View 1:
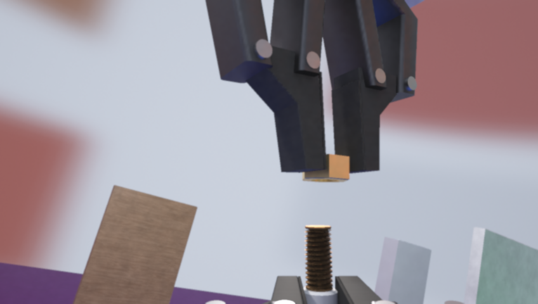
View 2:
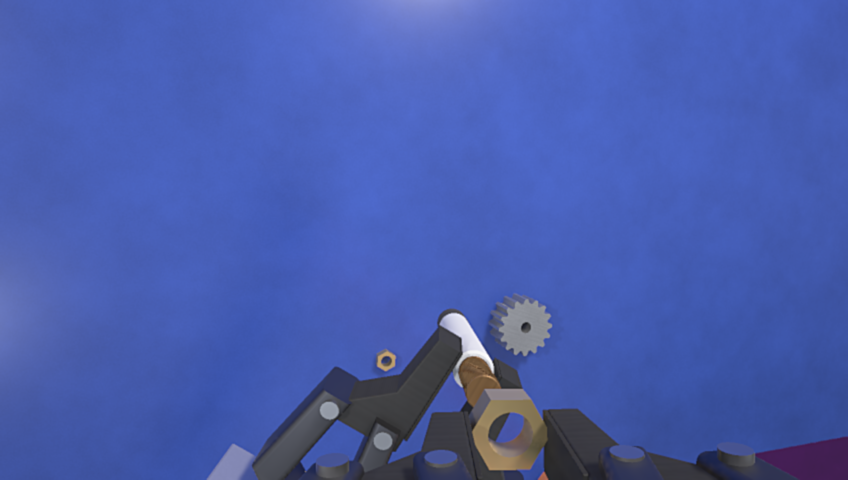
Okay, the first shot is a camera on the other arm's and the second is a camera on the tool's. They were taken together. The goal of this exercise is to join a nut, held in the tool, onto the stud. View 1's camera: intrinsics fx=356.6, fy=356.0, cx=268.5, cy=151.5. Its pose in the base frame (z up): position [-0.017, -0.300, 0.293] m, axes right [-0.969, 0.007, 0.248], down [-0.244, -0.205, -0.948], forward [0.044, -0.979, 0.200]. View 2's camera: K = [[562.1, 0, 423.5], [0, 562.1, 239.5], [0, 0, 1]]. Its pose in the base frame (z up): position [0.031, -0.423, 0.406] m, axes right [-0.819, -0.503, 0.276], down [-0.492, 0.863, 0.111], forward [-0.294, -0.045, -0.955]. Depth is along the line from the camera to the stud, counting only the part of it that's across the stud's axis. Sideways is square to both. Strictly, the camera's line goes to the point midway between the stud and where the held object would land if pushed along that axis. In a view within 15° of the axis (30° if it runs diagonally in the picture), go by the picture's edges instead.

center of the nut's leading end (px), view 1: (324, 180)
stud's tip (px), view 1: (318, 226)
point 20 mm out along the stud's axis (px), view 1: (316, 158)
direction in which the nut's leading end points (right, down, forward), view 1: [-0.03, 0.99, -0.17]
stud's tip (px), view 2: (483, 392)
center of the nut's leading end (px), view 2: (502, 421)
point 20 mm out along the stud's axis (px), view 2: (499, 427)
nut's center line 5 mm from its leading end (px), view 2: (508, 431)
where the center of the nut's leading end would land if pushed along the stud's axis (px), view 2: (491, 399)
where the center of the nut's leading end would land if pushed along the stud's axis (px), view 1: (326, 226)
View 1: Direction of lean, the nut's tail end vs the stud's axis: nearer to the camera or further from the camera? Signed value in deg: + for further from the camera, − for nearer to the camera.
1.4
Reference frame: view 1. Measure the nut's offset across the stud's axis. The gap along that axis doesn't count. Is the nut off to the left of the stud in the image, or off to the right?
It's off to the right.
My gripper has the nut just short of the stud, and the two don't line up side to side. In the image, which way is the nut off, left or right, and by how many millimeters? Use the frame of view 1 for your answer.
Right, 2 mm
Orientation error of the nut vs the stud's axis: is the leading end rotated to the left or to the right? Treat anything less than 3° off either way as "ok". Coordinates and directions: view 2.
ok
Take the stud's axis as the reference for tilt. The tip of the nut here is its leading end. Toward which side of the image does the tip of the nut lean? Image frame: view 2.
Left
